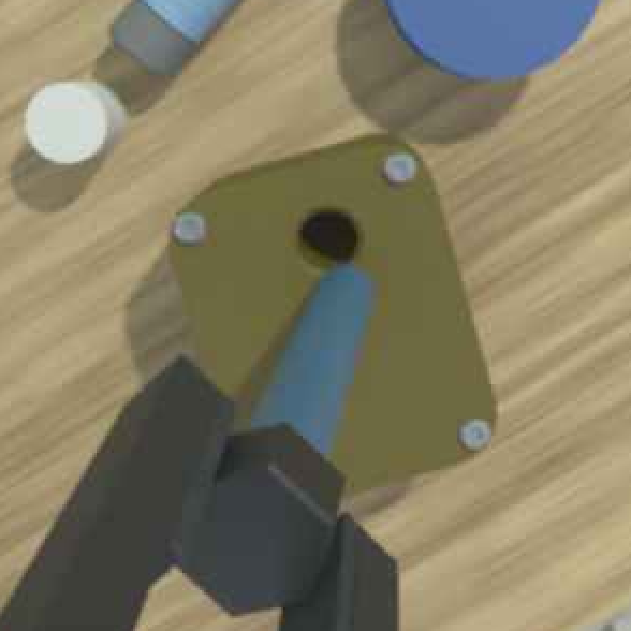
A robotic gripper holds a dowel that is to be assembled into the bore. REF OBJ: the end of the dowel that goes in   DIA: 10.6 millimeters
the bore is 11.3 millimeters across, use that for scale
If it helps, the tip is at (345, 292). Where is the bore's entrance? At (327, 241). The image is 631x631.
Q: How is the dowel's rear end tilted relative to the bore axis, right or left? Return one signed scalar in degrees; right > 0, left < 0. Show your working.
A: Tip at (345, 292)
50 mm back along its center line: (301, 408)
If it were straight, that would be at (339, 381)
The difference has a component of 38.1 px left
At about 7.53 px/mm, that's 38.1 / 7.53 = 5.1 mm
Its rear end leans asin(5.1 / 50) = 6° that way, so its tip points right
Answer: -6
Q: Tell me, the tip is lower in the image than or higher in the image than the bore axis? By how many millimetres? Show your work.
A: Tip at (345, 292), bore at (327, 241)
Gap along the axis ≈ 2.7 mm
Pushed straight in, it lands at (346, 288)
Its miss has a component of 47.2 px down in the image
Scale that way ≈ 5.28 px/mm
Offset = 47.2 / 5.28 = 8.9 mm
Answer: lower, 8.9 mm
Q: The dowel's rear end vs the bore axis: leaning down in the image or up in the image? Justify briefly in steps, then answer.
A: Tip at (345, 292)
50 mm back along its center line: (301, 408)
If it were straight, that would be at (339, 381)
The difference has a component of 27.5 px down in the image
At about 7.29 px/mm, that's 27.5 / 7.29 = 3.8 mm
Its rear end leans asin(3.8 / 50) = 4° that way, so its tip points up in the image
Answer: down
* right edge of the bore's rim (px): (357, 241)
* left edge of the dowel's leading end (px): (317, 291)
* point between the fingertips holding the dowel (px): (264, 482)
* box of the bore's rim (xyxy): [297, 211, 357, 271]
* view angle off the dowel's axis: 19°
